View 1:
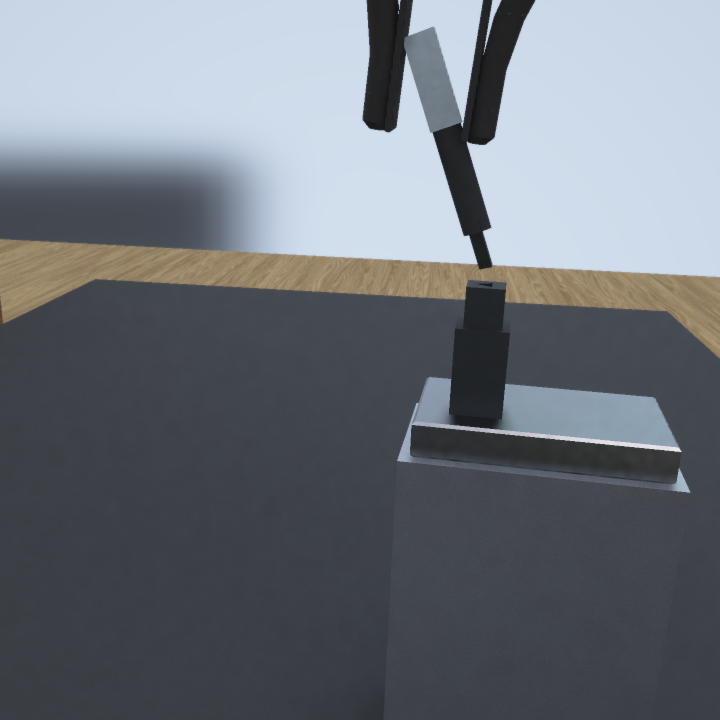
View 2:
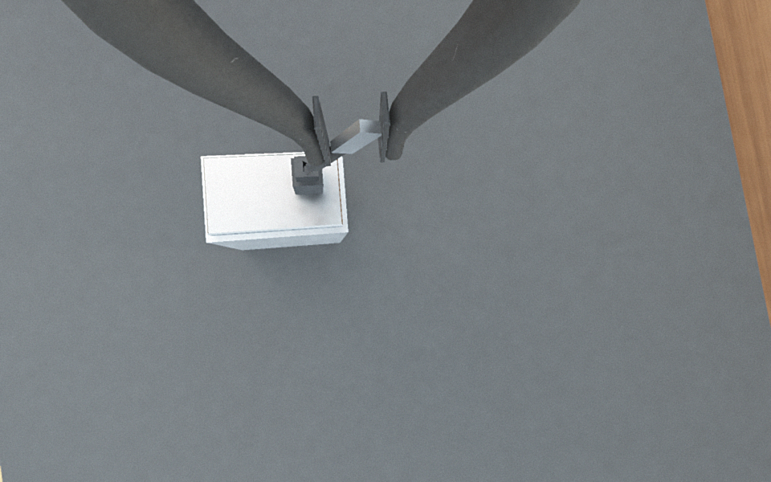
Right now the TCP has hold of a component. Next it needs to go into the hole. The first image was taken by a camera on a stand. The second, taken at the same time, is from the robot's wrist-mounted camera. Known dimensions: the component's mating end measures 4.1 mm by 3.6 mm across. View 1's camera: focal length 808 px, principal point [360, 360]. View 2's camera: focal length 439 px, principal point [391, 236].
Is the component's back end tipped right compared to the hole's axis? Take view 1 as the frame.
no

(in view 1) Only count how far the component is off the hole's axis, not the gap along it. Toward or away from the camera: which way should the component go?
Toward the camera

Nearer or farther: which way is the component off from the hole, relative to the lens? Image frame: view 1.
Farther
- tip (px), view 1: [488, 267]
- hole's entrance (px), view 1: [486, 284]
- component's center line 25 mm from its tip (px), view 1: [460, 175]
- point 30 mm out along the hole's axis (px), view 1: [496, 167]
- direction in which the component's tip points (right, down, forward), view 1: [0.32, 0.92, 0.23]
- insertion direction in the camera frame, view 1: [-0.03, 0.95, 0.30]
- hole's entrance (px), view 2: [306, 166]
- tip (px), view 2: [306, 171]
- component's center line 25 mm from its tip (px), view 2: [328, 156]
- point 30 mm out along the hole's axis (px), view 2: [303, 147]
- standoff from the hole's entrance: 4.1 mm
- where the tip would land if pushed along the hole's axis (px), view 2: [306, 173]
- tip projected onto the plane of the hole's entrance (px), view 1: [486, 282]

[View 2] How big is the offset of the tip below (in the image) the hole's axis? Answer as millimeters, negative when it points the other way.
3.4

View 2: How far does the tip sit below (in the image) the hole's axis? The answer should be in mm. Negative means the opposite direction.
3.4
